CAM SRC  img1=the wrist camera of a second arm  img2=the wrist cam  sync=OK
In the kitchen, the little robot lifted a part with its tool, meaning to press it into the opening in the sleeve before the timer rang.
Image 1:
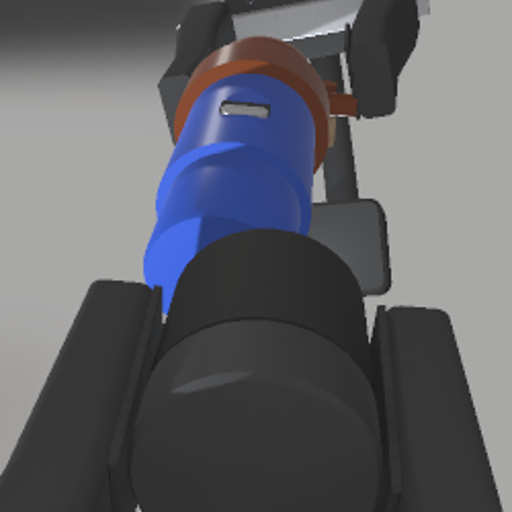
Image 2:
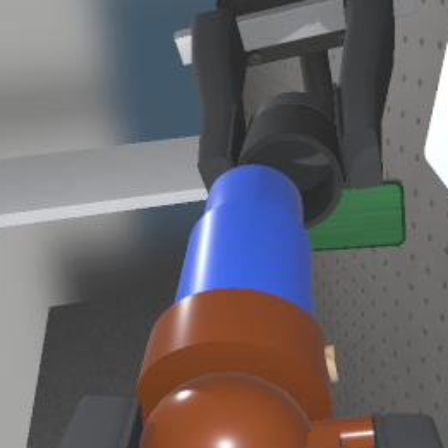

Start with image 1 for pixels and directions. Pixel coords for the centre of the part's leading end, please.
(217, 279)
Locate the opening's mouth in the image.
(268, 313)
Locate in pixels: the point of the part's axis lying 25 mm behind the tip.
(236, 198)
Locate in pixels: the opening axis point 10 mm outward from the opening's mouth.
(271, 277)
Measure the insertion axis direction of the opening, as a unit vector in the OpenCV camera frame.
[-0.05, 0.39, -0.92]
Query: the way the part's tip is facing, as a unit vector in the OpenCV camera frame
[-0.08, 0.46, -0.89]
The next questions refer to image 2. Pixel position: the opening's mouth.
(288, 184)
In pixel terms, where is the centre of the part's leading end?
(254, 205)
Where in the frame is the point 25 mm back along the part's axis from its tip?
(248, 265)
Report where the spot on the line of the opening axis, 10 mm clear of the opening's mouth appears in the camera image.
(286, 203)
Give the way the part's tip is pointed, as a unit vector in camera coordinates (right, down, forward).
[0.06, -0.64, 0.77]
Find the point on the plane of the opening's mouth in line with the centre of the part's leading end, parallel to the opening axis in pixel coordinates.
(257, 191)
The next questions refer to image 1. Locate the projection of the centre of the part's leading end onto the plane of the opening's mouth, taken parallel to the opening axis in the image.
(211, 307)
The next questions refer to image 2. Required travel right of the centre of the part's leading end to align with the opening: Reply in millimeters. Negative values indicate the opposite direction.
7.5
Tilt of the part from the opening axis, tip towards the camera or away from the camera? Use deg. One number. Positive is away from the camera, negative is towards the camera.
-3
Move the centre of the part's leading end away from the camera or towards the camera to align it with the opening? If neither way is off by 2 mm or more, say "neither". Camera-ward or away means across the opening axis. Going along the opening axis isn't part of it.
Towards
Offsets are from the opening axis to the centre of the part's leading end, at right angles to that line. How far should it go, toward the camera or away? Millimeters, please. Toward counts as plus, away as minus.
+3.2 mm
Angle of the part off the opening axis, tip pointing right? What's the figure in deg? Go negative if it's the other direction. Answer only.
-3
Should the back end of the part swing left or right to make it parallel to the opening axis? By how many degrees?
3° left
